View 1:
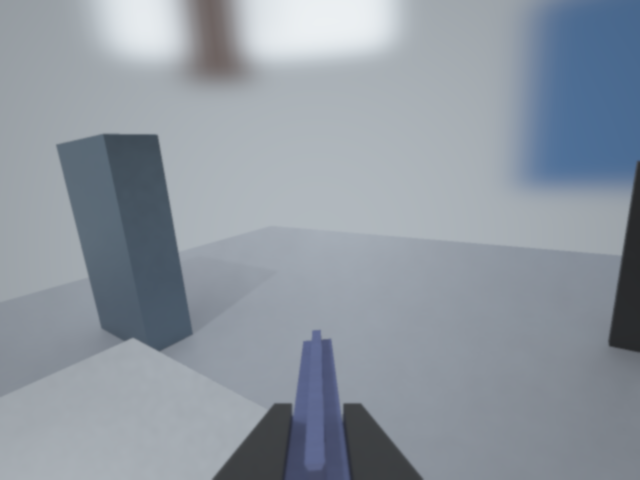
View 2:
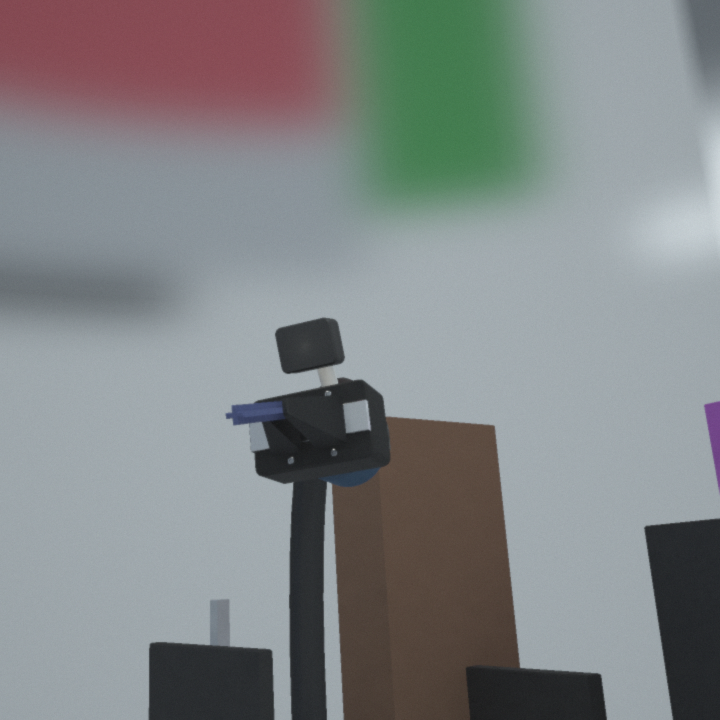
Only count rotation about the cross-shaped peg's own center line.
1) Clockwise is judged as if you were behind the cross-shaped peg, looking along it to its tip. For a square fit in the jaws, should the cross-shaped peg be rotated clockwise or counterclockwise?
Clockwise
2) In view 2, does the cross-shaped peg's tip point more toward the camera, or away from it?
Toward
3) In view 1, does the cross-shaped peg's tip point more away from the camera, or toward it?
Away
